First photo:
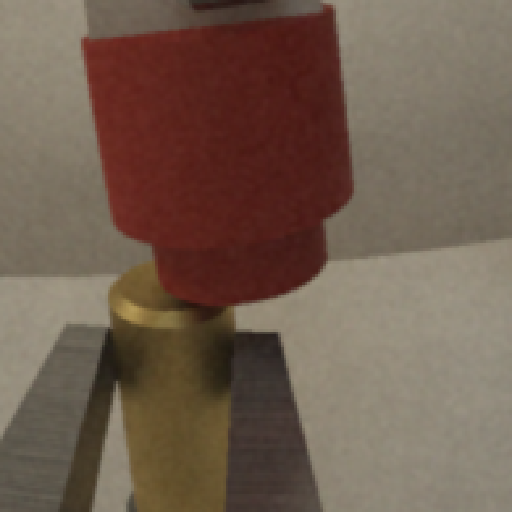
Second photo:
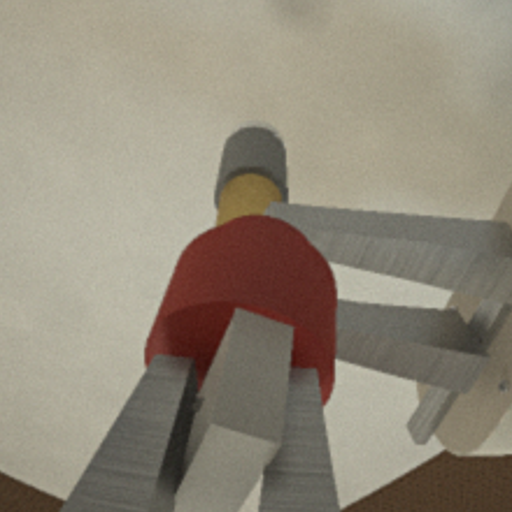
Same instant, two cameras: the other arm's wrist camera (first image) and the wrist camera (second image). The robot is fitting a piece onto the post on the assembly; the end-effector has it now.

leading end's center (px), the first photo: (242, 265)
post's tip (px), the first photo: (170, 283)
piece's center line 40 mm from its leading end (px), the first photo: (209, 34)
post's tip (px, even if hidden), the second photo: (245, 289)
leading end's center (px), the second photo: (260, 260)
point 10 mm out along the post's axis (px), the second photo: (244, 309)
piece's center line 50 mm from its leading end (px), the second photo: (232, 401)
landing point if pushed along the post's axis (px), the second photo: (261, 253)
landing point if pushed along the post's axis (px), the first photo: (242, 285)

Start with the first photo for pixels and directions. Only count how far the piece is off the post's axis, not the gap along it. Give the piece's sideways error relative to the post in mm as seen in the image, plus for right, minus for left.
+12.4 mm

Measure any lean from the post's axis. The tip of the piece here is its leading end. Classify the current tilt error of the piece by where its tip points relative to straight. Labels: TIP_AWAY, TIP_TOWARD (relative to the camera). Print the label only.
TIP_TOWARD

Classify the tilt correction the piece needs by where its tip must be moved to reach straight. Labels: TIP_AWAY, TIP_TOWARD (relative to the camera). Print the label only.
TIP_AWAY

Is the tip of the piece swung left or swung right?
It's swung right.

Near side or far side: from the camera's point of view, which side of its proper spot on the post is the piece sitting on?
Near side

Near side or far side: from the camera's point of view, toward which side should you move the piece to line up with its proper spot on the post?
Far side

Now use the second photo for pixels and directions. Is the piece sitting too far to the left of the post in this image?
No
